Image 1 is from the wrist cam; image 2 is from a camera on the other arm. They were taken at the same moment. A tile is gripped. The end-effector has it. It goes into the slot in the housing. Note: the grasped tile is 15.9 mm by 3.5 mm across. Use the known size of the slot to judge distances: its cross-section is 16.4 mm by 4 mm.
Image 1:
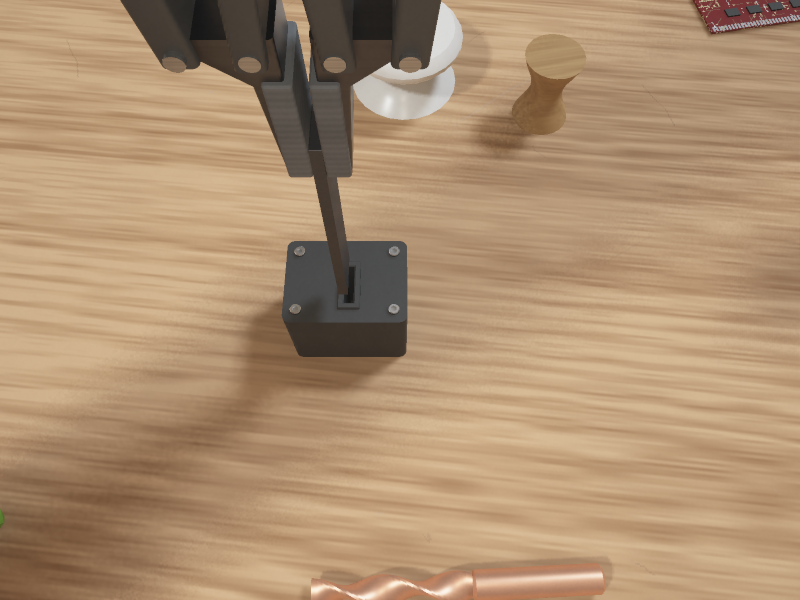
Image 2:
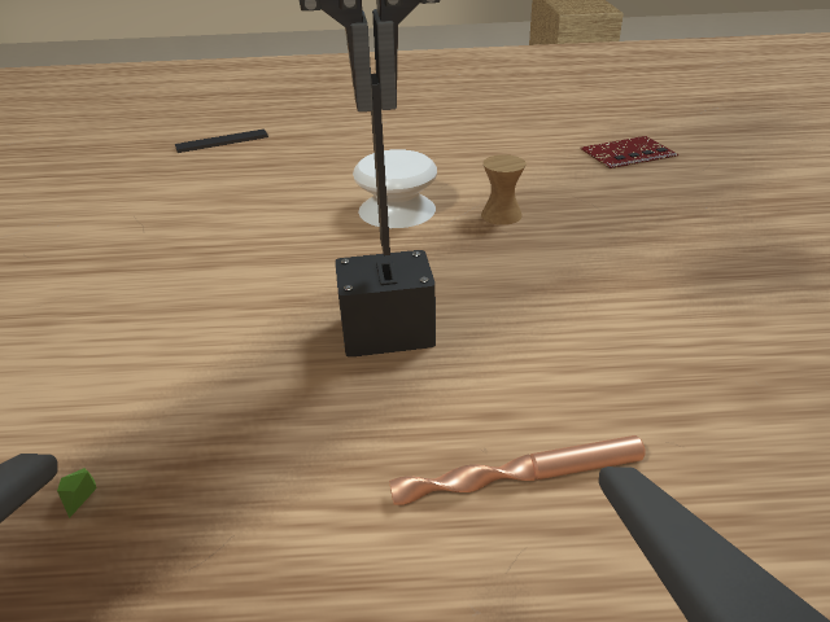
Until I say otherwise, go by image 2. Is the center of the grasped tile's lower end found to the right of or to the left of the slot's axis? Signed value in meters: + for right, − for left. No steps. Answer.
0.0001
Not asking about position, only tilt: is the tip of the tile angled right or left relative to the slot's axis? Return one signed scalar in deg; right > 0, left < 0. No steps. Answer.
0.1
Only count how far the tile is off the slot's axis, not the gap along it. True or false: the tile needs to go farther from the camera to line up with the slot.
True
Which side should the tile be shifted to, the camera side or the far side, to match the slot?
The far side, 5.3 mm.
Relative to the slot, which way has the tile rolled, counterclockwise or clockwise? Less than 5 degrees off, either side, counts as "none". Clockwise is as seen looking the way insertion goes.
none
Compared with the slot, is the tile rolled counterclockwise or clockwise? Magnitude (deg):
0.0 degrees
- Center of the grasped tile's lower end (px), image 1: (344, 275)
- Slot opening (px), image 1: (349, 284)
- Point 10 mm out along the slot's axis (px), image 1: (347, 272)
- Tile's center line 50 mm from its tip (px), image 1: (330, 202)
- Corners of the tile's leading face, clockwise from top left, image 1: (340, 257), (349, 257), (348, 294), (338, 294)
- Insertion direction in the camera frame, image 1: [0.00, 0.42, 0.91]
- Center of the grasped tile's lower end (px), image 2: (385, 247)
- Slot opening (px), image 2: (386, 271)
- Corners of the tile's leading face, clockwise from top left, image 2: (380, 240), (386, 239), (390, 255), (383, 255)
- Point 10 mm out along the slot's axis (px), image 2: (385, 255)
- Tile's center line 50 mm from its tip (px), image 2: (379, 155)
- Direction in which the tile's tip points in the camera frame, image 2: [0.03, 0.81, 0.59]
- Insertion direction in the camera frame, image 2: [0.03, 0.81, 0.59]
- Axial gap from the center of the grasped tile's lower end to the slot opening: 0.0179 m
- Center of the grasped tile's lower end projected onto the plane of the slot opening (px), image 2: (387, 276)
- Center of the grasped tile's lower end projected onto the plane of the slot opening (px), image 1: (347, 295)
